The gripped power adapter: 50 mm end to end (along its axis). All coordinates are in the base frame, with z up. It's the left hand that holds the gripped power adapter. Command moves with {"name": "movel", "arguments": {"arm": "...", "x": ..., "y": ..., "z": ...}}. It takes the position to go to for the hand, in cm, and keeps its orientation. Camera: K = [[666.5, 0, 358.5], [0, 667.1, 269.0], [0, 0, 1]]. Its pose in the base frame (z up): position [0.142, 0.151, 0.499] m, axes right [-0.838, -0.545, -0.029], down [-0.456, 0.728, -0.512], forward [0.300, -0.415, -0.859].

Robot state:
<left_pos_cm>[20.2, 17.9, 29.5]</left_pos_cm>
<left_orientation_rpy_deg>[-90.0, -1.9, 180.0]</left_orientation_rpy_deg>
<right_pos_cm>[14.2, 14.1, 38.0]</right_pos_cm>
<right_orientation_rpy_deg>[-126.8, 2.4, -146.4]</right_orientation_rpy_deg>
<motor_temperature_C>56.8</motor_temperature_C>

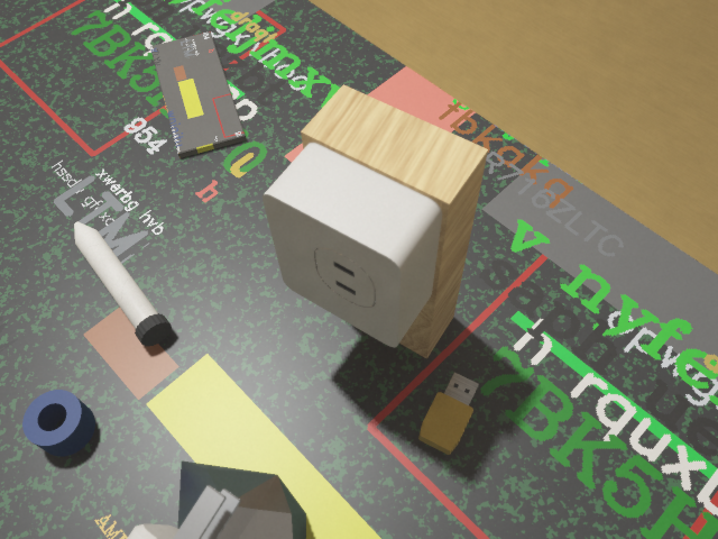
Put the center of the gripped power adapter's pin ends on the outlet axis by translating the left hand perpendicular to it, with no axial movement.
{"name": "movel", "arguments": {"arm": "left", "x": 21.2, "y": 17.9, "z": 29.5}}
